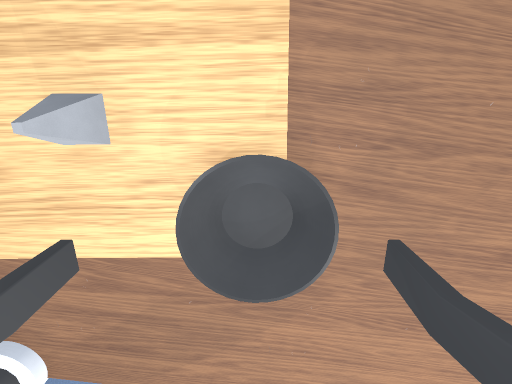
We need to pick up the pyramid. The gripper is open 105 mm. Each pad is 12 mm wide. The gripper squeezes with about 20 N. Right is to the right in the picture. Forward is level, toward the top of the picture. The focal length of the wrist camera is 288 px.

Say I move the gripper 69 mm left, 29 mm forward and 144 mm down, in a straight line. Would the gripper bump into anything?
No
